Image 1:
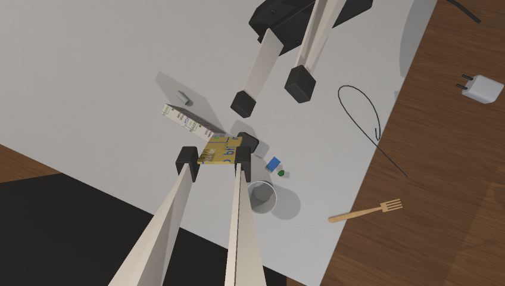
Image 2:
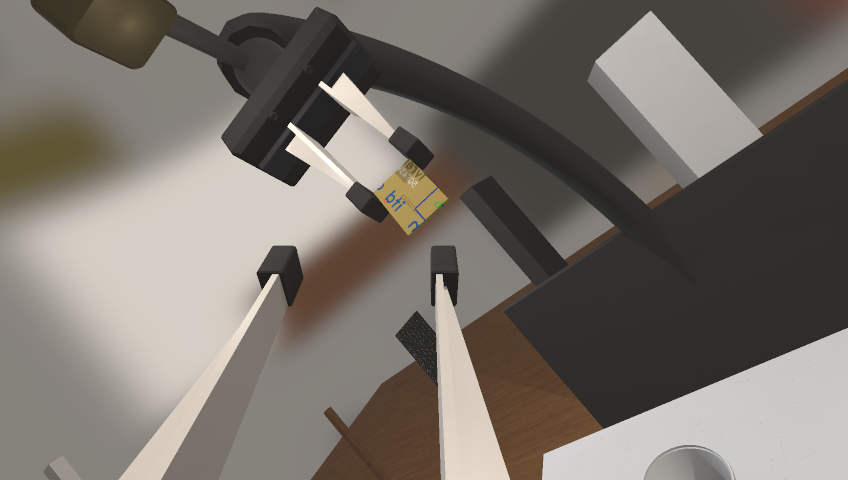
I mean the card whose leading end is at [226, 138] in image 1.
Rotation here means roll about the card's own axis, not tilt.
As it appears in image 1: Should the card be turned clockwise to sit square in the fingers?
Yes
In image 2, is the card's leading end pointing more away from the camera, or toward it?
Toward
